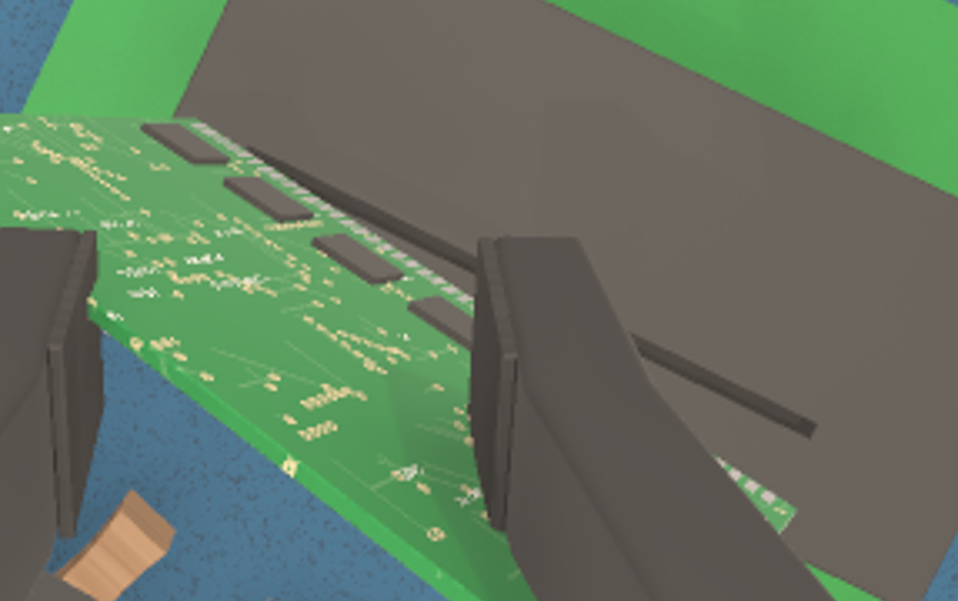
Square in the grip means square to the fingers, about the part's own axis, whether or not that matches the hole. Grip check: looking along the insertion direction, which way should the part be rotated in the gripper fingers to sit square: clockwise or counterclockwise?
Counterclockwise

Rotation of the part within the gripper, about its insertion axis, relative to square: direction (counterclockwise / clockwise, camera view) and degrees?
clockwise, 28°

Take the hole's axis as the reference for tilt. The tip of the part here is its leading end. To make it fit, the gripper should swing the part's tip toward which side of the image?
Left

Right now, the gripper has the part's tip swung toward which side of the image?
Right

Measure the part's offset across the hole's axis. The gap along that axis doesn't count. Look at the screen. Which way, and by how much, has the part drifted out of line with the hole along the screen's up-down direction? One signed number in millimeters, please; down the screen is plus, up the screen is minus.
-6 mm

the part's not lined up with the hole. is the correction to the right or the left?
to the right

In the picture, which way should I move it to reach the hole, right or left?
right

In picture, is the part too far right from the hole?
No

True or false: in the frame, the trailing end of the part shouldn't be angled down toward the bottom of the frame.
False

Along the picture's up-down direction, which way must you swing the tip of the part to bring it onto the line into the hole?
Upward
